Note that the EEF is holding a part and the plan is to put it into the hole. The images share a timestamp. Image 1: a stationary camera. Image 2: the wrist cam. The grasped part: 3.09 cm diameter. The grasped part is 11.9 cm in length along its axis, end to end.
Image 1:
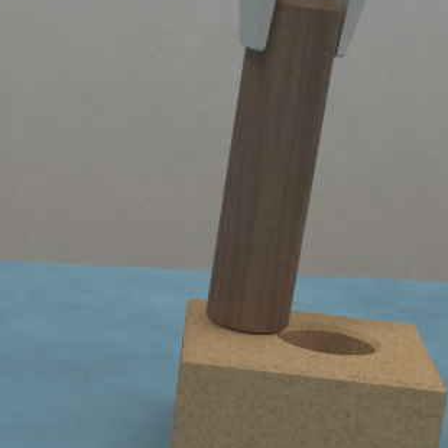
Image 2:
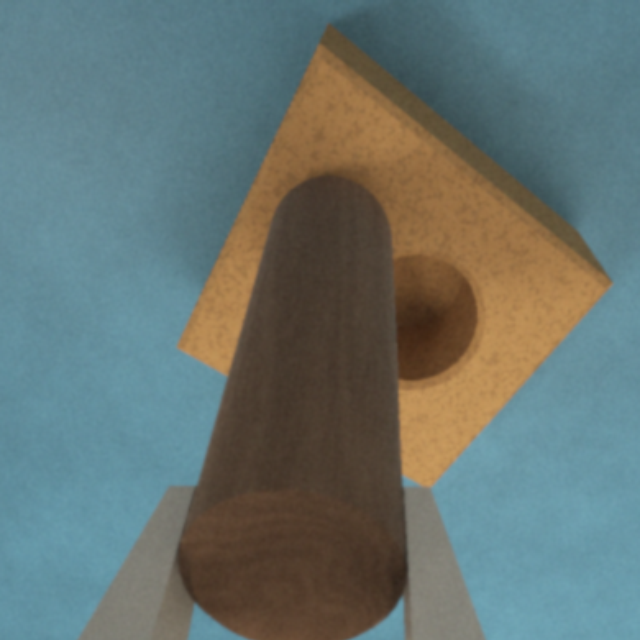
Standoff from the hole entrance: 0.9 mm
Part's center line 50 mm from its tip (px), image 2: (320, 338)
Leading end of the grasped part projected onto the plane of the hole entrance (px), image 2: (331, 240)
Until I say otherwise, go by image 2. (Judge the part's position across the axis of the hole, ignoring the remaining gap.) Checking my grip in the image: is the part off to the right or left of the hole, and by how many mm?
Left, 21.6 mm
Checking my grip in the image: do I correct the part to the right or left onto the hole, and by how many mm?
Right, 21.6 mm
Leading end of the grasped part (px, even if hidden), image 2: (331, 241)
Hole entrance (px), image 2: (414, 325)
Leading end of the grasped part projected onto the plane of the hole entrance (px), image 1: (246, 324)
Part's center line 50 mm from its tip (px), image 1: (267, 190)
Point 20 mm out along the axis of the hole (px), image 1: (336, 286)
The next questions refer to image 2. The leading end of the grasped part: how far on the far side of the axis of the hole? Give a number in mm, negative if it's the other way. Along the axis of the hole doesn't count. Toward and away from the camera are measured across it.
-22.2
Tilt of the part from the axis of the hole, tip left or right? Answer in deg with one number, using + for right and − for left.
0
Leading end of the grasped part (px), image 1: (246, 322)
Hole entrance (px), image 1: (328, 338)
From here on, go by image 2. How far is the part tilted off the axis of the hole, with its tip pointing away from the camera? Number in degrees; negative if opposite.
-3
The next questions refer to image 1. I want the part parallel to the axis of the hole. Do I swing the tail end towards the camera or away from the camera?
Away
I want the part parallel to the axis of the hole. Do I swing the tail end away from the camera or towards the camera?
Away
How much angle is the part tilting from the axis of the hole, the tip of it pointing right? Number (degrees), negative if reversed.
-2
